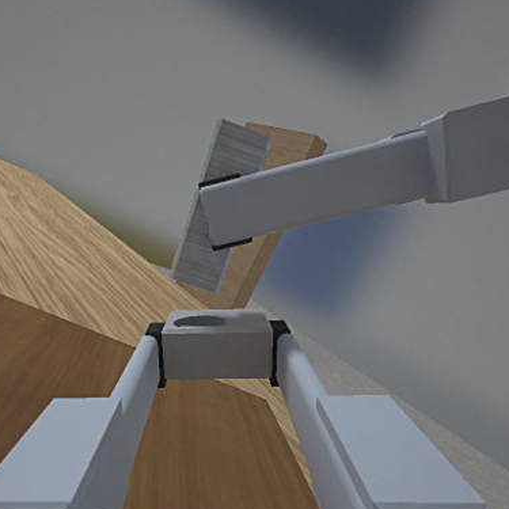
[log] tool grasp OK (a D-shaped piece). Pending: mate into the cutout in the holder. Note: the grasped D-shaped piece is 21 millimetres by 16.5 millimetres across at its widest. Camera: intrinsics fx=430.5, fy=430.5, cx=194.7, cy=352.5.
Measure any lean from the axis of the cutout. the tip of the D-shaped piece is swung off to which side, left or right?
left
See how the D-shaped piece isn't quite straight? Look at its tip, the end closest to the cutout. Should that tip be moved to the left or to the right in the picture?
Right
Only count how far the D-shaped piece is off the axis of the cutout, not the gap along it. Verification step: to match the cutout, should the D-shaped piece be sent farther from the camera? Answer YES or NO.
NO
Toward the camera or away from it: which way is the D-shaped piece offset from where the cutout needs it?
Away
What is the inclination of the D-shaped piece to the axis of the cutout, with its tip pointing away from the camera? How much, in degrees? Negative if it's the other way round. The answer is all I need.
2.0
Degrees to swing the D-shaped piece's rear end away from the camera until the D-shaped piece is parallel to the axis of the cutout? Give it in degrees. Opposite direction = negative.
2.0
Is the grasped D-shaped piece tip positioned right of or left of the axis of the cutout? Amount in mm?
Left, 1.8 mm
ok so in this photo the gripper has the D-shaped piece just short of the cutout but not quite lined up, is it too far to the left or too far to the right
too far to the left
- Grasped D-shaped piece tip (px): (194, 283)
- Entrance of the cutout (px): (200, 322)
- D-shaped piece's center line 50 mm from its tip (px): (237, 151)
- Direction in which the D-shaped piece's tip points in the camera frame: [-0.31, 0.89, 0.34]
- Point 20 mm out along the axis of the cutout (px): (198, 270)
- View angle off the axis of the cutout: 75.2°
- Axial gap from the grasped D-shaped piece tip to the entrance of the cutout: 14.2 mm
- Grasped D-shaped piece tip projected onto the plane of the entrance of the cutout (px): (195, 317)
